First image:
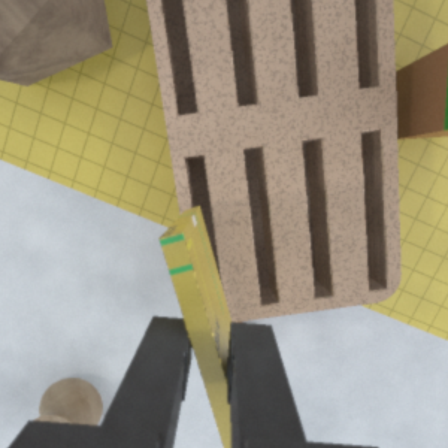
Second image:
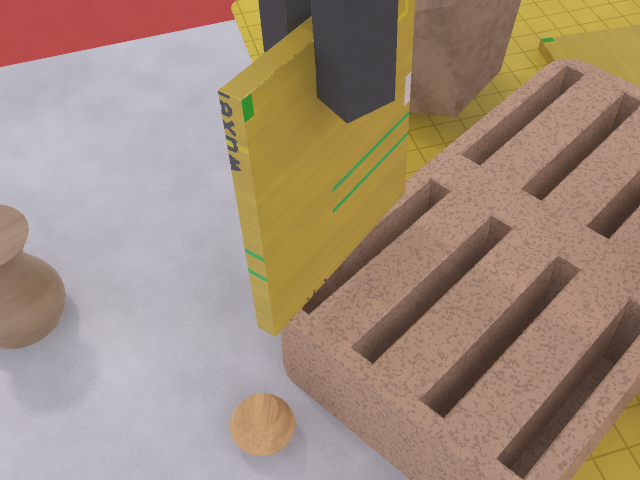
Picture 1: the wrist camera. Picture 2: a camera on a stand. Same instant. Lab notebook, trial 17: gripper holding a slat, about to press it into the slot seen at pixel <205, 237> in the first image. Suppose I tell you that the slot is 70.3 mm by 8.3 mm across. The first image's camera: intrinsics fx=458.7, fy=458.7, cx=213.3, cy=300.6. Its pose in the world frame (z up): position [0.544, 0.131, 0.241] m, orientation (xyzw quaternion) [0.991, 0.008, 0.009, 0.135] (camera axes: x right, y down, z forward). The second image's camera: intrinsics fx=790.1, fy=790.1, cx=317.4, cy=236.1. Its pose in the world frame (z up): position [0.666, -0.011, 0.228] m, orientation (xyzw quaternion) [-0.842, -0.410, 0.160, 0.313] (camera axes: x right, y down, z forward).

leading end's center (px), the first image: x=214, y=284
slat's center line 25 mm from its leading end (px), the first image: x=212, y=300
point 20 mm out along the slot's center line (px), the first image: x=205, y=244
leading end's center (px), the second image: x=336, y=255
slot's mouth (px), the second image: x=374, y=240
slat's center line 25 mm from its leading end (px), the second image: x=334, y=196
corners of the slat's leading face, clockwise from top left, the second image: x=388, y=185, x=404, y=192, x=275, y=337, x=257, y=327
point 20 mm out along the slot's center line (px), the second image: x=377, y=197
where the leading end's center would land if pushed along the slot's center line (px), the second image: x=336, y=276
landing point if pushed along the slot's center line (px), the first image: x=213, y=279
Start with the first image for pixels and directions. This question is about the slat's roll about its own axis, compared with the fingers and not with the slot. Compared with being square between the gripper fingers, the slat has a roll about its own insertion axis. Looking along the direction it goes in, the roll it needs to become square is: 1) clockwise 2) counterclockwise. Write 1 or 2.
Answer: 1
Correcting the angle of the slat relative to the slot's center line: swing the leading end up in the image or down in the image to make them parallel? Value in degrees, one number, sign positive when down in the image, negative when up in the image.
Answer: 1
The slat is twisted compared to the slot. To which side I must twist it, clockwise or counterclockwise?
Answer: Clockwise
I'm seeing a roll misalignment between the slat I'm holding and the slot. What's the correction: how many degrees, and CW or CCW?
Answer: 8° CW
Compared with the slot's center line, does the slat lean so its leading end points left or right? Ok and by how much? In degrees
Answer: 2° right
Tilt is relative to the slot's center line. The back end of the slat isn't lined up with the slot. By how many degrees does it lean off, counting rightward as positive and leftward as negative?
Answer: -2°
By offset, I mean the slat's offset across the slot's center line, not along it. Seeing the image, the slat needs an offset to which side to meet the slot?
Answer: The left
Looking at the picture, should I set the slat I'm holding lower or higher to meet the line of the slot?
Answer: higher
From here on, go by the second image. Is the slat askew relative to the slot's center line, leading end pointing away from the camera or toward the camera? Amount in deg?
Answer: 1° toward
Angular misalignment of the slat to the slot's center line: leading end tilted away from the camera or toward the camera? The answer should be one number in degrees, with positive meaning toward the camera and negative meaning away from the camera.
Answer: 1
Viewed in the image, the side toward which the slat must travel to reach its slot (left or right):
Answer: Right
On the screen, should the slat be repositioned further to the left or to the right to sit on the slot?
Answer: It should be repositioned further to the right.
